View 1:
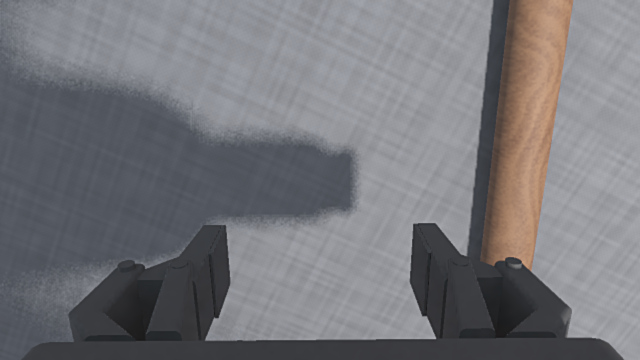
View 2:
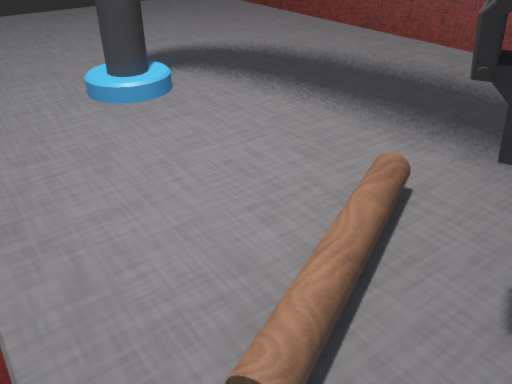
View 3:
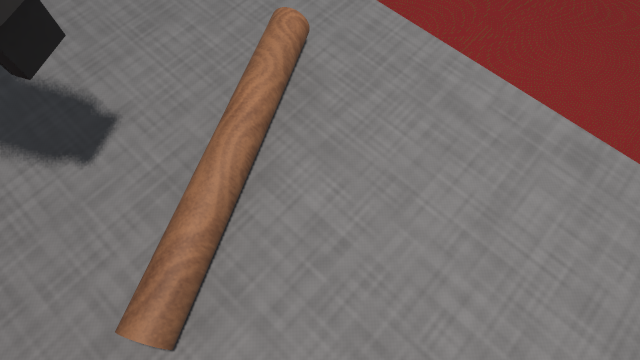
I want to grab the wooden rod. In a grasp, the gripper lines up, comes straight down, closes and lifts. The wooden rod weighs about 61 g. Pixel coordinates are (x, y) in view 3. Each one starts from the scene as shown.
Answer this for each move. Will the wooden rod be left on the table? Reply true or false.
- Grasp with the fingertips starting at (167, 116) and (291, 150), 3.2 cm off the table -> true
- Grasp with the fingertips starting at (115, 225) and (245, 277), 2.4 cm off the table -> true
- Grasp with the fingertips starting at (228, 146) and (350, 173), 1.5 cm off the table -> true
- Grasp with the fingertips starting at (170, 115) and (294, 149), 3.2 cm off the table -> true
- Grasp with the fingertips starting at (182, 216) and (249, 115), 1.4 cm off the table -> true
